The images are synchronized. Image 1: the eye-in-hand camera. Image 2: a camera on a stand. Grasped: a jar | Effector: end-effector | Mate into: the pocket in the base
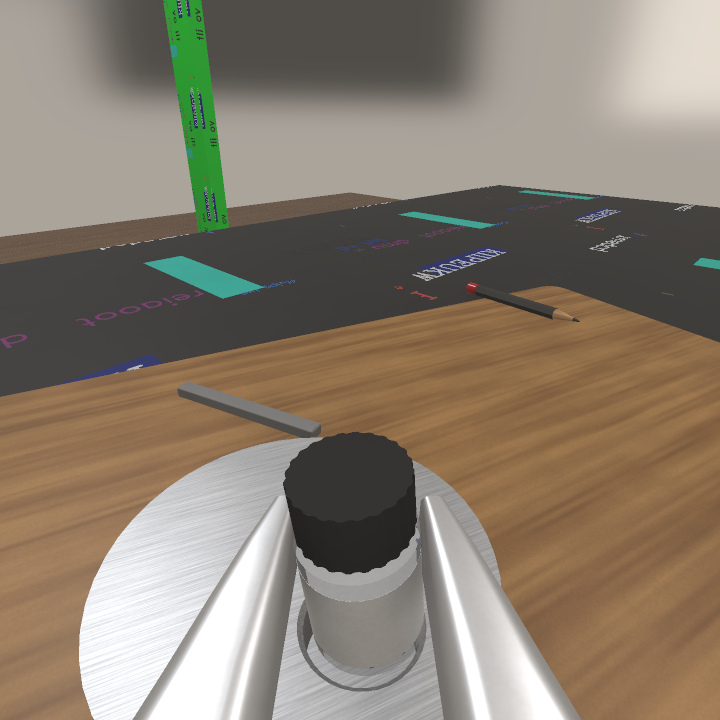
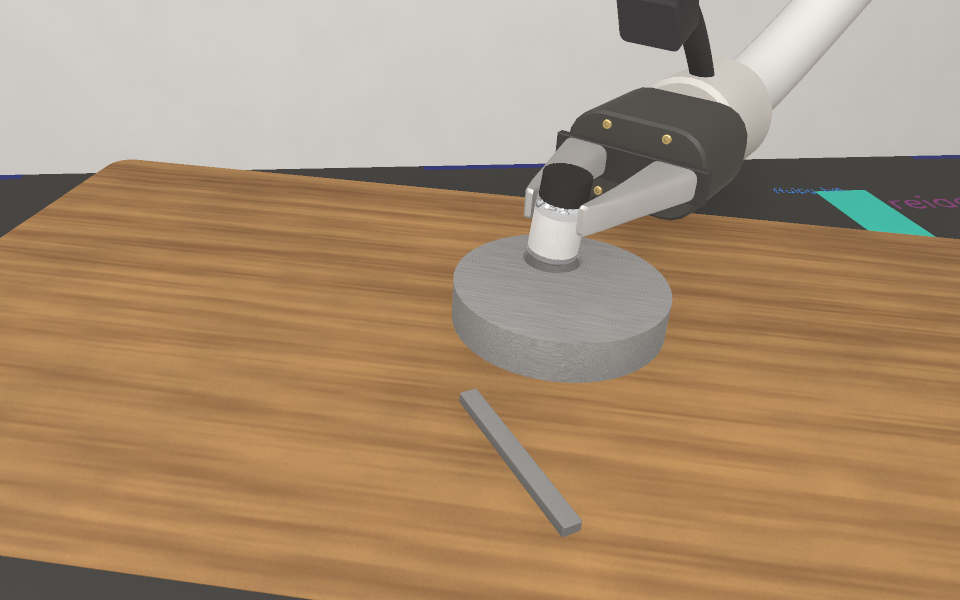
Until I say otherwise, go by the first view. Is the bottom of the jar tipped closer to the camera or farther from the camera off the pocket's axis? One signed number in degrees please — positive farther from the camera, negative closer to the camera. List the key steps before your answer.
Bottom at (368, 621)
30 mm back along its center line: (355, 523)
If it were straight, that would be at (371, 522)
The difference has a component of 0.8 px closer to the camera
At about 4.11 px/mm, that's 0.8 / 4.11 = 0.2 mm
Its back end leans asin(0.2 / 30) = 0° that way
So: 0
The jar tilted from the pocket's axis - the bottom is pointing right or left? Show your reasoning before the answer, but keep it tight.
Bottom at (368, 621)
30 mm back along its center line: (355, 523)
If it were straight, that would be at (371, 522)
The difference has a component of 15.4 px left
At about 5.3 px/mm, that's 15.4 / 5.3 = 2.9 mm
Its back end leans asin(2.9 / 30) = 6° that way, so its bottom points right
So: Right
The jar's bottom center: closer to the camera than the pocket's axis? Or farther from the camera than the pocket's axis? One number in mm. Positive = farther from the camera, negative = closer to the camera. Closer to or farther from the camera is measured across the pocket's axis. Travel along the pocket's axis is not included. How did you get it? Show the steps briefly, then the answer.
The first view: bottom at (368, 621), pocket at (361, 620)
The second view: bottom at (551, 254), pocket at (552, 258)
Let g be the gap along the axis, d the offset away from the first view's camera, and s the offset to the right in the first view
s ≈ 1.5 mm
In the first view it looks -0.1 mm out along the axis: 0.54 g + 0.84 d - 0.01 s = -0.1
In the second view it looks 1.7 mm out along the axis: 0.89 g - 0.4 d + 0.23 s = 1.7
Solving: g = 1.1 mm, d = -0.8 mm
So: -0.8
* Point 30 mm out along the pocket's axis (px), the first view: (363, 522)
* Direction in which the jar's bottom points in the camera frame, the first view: [0.09, 0.88, 0.46]
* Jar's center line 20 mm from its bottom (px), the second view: (559, 218)
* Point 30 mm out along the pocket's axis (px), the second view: (559, 200)
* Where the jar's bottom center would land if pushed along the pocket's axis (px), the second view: (550, 256)
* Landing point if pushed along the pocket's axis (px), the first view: (368, 624)
